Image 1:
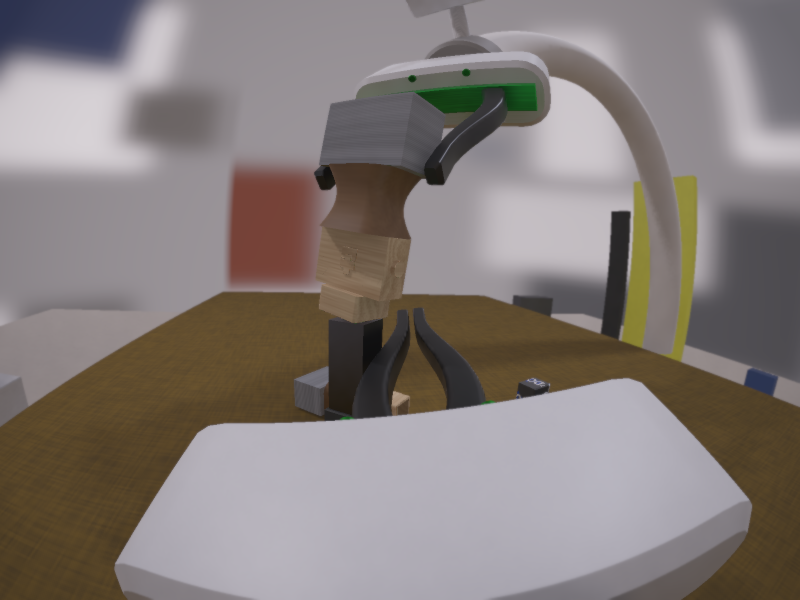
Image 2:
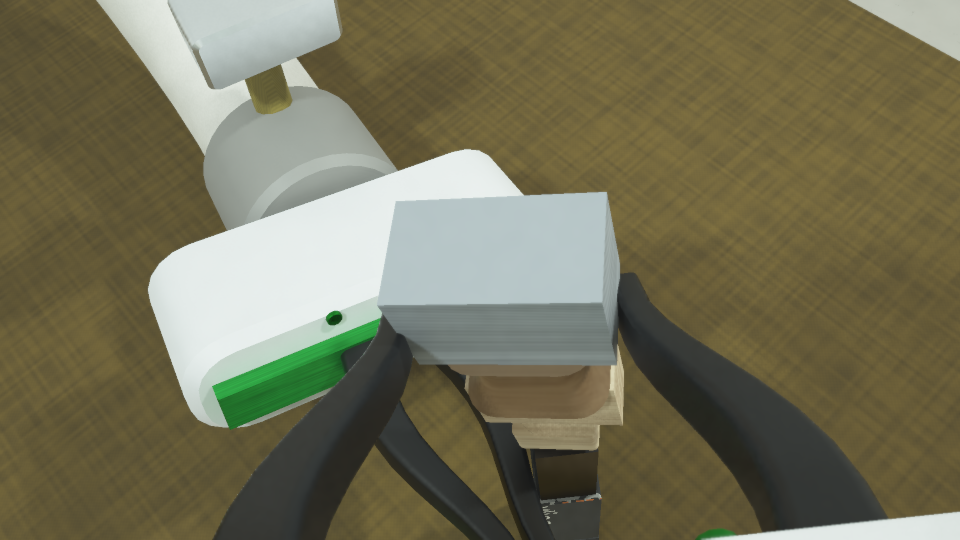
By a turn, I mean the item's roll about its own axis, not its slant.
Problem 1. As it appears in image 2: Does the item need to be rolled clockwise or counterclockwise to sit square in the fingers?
Counterclockwise
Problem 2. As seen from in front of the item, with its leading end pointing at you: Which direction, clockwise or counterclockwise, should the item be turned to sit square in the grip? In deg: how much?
11° clockwise
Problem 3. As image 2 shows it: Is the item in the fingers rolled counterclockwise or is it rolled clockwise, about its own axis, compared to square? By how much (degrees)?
11° clockwise
